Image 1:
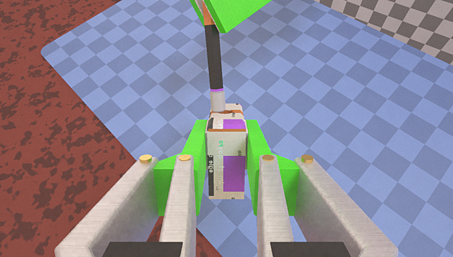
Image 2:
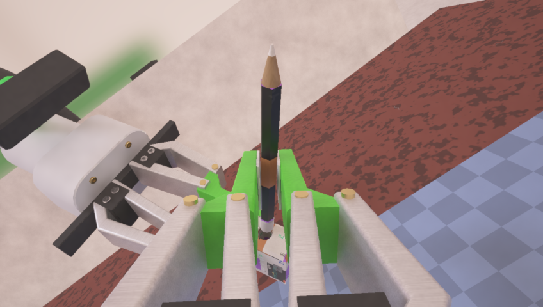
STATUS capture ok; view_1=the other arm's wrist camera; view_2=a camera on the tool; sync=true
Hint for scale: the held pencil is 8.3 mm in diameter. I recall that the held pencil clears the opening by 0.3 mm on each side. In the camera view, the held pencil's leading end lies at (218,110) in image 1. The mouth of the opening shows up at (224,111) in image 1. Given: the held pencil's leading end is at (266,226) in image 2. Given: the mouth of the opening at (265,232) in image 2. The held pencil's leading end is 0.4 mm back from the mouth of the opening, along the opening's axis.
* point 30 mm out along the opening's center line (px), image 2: (262,208)
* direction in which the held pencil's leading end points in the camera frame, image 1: [0.07, 0.94, 0.34]
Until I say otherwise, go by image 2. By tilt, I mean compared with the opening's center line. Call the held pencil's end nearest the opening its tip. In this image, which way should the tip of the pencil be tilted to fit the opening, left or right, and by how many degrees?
Right, 3 degrees
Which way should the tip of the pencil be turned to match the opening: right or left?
Right
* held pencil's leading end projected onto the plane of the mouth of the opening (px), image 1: (218,111)
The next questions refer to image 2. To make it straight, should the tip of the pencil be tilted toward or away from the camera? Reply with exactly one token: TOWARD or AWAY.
AWAY
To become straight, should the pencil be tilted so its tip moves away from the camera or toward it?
It should be tilted so its tip moves away from the camera.
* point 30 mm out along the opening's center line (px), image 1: (224,57)
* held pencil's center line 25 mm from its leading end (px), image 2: (267,204)
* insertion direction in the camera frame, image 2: [0.02, 0.62, 0.78]
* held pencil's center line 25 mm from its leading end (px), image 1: (215,66)
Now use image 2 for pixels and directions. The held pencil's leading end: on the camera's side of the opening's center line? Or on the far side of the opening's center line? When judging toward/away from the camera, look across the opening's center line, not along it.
far side
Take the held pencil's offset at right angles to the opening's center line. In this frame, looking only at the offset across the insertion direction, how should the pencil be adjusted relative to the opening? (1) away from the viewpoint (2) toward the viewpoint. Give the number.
2
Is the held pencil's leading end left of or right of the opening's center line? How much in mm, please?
1 mm right
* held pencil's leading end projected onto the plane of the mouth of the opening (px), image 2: (266,227)
